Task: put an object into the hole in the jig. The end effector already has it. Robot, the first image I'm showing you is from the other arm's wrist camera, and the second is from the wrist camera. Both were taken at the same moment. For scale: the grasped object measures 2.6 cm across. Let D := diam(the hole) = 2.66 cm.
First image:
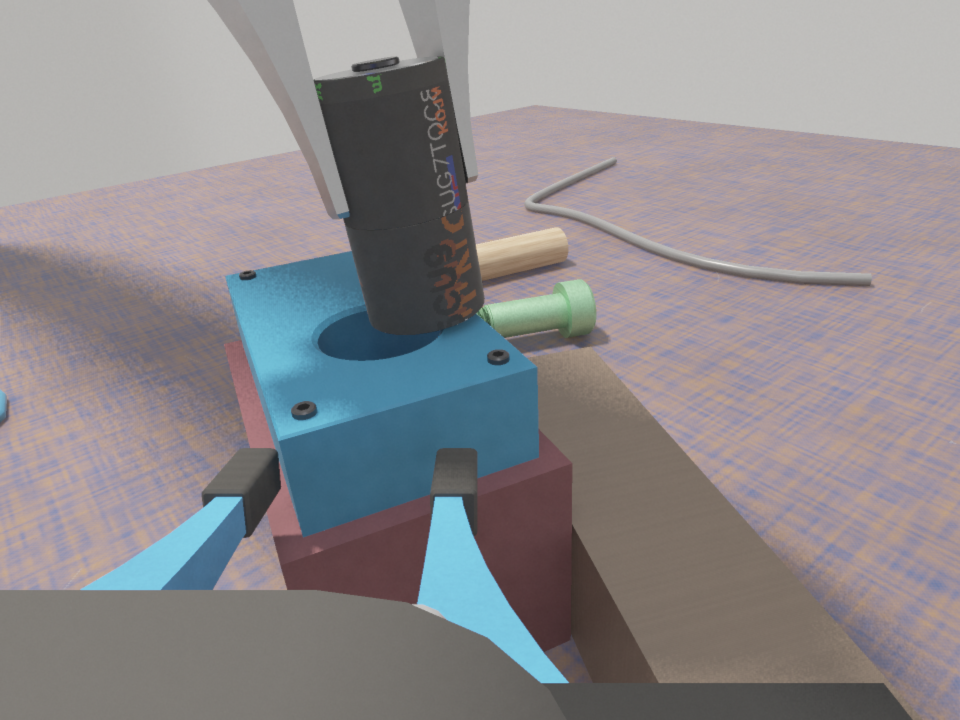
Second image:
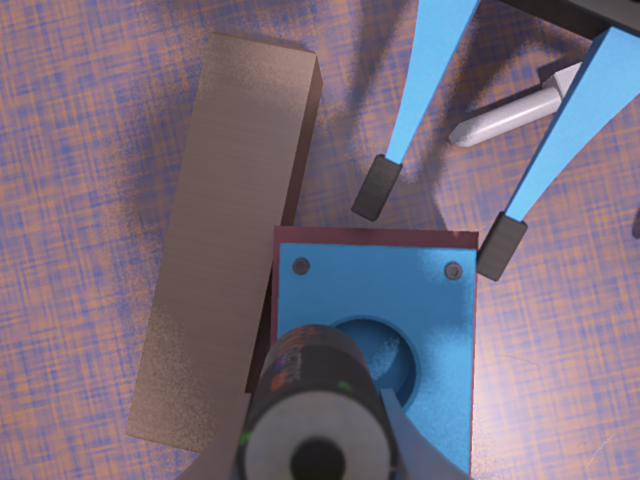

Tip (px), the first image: (427, 309)
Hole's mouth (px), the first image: (378, 328)
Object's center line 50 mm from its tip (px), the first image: (376, 67)
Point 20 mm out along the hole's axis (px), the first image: (365, 239)
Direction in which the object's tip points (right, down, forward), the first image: [0.16, 0.87, 0.47]
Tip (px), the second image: (315, 375)
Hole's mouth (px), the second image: (362, 372)
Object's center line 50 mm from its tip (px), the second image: (317, 463)
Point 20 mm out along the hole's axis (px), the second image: (363, 393)
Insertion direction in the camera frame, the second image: [0.06, -0.01, 1.00]
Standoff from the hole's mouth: 1.3 mm
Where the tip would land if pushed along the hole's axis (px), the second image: (315, 374)
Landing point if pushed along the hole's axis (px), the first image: (428, 314)
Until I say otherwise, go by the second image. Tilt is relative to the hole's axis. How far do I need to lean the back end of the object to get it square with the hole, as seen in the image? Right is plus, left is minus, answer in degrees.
-5°
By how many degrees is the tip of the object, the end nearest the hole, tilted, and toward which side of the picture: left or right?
5° to the left
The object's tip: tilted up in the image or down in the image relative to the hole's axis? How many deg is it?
Up, 3°
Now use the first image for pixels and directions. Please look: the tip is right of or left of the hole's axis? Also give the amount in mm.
Right, 11.1 mm
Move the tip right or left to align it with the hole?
Left
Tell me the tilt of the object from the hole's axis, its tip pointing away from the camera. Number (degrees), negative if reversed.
-1
